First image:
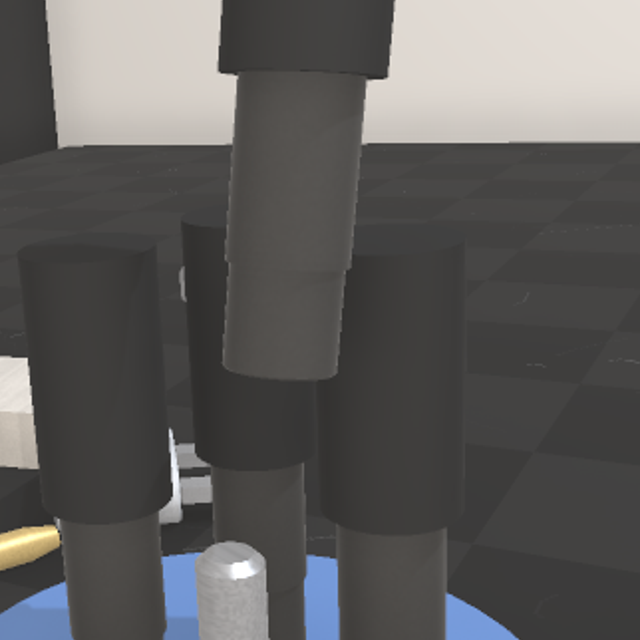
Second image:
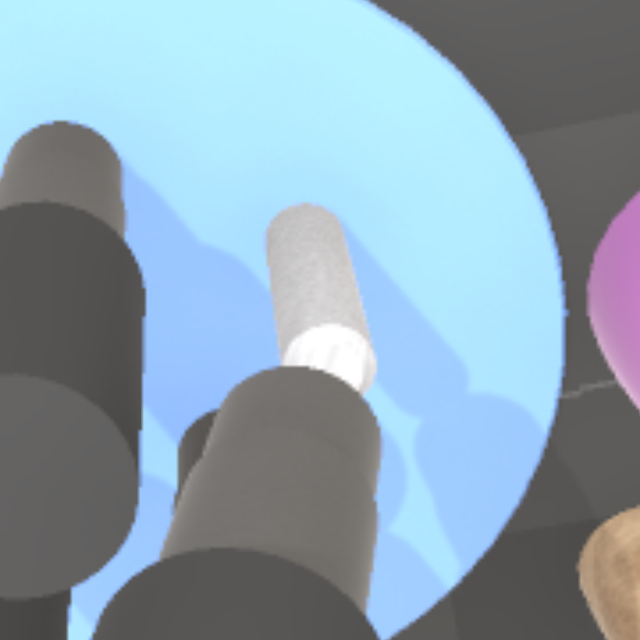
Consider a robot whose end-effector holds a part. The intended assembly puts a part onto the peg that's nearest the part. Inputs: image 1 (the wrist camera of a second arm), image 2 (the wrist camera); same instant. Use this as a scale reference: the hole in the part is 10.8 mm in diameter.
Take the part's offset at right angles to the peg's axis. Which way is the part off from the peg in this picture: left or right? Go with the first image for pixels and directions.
right
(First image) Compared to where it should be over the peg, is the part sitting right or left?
right
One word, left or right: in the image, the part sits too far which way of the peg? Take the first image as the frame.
right
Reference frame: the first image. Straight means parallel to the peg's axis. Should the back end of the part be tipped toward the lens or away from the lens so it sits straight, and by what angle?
Toward the lens, 7°
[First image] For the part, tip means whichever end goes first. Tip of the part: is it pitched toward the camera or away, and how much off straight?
Toward, 7°
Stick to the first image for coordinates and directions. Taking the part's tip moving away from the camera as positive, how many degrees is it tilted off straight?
-7°
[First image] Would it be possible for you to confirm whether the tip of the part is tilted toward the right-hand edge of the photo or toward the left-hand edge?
It is tilted toward the left-hand edge.
